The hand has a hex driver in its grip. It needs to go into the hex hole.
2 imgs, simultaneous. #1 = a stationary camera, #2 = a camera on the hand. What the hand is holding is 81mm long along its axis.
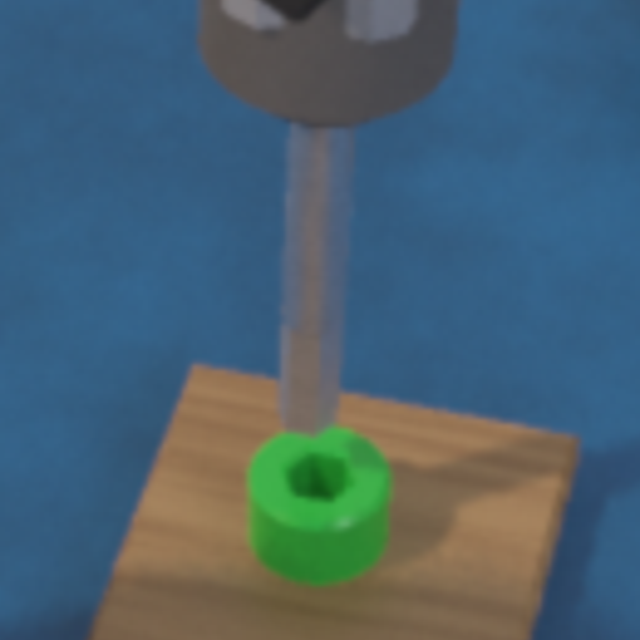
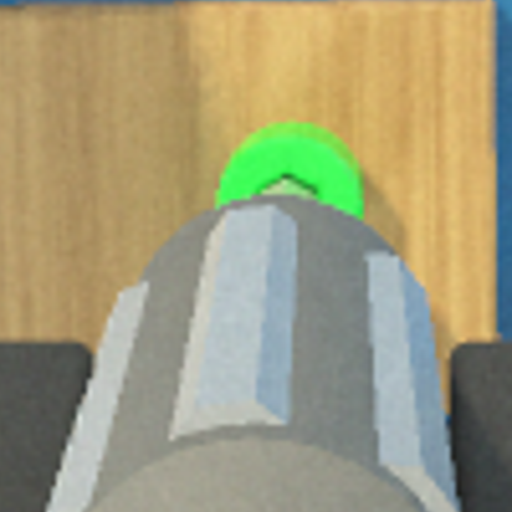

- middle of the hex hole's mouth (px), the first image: x=320, y=473
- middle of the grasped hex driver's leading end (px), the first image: x=307, y=419
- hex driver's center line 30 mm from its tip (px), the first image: x=325, y=83
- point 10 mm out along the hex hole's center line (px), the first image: x=322, y=372
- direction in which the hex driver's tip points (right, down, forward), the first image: [-0.09, 0.76, 0.64]
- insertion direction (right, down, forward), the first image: [-0.08, 0.75, 0.66]
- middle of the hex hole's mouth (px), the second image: x=289, y=209
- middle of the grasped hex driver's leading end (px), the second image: x=285, y=209
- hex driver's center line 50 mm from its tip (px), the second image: x=270, y=431
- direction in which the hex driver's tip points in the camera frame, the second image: [0.01, -0.12, 0.99]
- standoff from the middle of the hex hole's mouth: 5.1 mm
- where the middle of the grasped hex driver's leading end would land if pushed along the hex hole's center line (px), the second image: x=289, y=194
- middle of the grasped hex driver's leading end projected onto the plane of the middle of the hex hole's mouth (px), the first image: x=306, y=470

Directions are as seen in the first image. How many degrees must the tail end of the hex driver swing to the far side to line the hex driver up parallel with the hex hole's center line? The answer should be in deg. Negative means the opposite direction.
-1.4

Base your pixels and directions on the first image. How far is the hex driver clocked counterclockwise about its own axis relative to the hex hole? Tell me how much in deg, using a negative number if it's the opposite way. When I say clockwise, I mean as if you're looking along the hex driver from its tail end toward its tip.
-1.2

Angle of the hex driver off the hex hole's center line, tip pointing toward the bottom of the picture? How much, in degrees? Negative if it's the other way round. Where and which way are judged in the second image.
-0.7
